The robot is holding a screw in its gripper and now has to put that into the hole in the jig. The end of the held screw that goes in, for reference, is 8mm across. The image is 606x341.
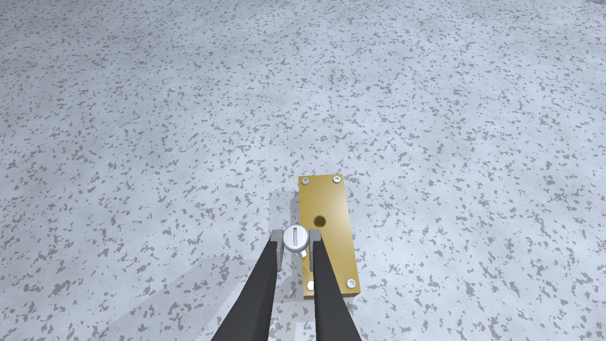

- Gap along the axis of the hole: 3.4 mm
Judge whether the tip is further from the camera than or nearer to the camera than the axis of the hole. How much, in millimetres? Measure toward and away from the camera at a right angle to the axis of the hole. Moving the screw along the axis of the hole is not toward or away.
Nearer, 23.0 mm
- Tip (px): [301, 251]
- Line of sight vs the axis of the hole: 21°
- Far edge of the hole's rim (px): [319, 216]
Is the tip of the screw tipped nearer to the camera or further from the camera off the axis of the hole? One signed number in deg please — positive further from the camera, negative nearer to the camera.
0
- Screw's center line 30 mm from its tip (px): [295, 238]
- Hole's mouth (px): [319, 221]
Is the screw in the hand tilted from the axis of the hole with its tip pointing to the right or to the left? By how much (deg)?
Right, 5°
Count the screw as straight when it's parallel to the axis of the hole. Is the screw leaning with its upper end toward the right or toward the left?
Its upper end is leaning toward the left.
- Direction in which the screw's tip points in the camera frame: [0.11, 0.53, 0.84]
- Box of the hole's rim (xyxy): [313, 216, 325, 226]
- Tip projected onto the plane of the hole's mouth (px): [301, 252]
